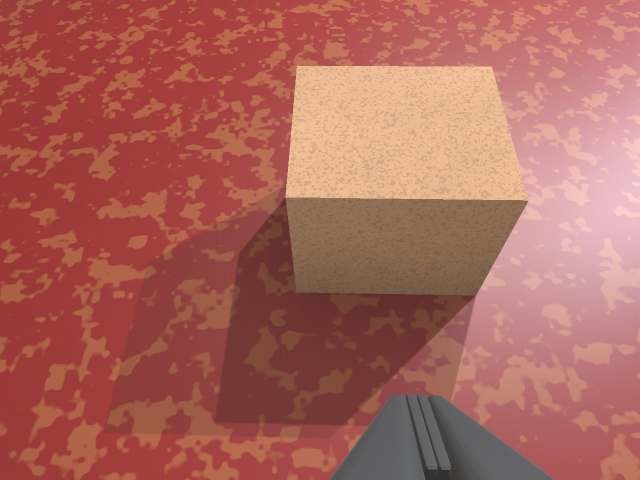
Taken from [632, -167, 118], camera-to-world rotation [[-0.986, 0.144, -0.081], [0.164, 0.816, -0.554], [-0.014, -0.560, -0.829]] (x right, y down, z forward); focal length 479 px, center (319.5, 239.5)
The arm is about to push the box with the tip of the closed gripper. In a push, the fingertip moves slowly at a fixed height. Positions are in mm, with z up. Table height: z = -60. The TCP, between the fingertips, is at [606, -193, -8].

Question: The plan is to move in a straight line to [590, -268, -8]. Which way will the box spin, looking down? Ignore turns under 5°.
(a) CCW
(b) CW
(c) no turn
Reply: c
